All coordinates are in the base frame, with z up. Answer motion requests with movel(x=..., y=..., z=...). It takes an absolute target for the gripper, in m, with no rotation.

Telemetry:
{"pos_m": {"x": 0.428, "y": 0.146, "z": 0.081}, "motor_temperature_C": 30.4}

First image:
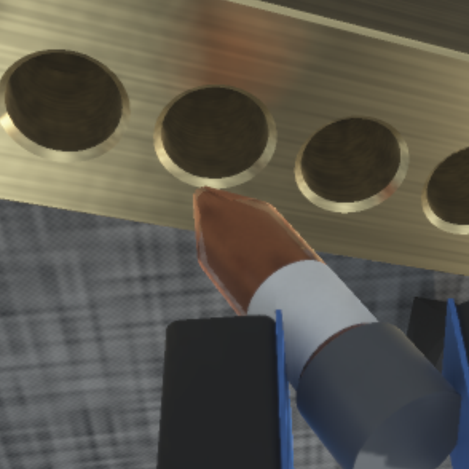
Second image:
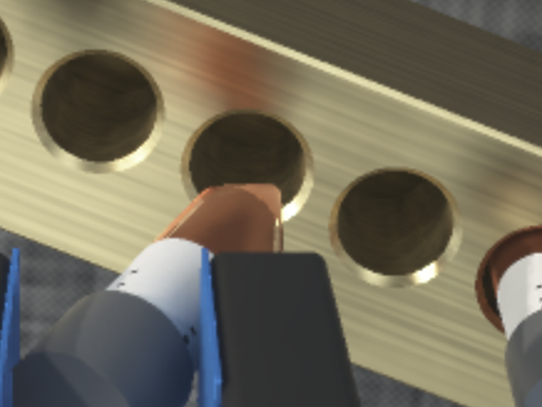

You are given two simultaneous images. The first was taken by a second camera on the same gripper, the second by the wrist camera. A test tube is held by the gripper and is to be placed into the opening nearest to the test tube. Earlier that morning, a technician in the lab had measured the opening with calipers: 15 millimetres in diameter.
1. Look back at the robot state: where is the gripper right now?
{"x": 0.428, "y": 0.146, "z": 0.081}
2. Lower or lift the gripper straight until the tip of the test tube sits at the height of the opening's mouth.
movel(x=0.428, y=0.146, z=0.071)
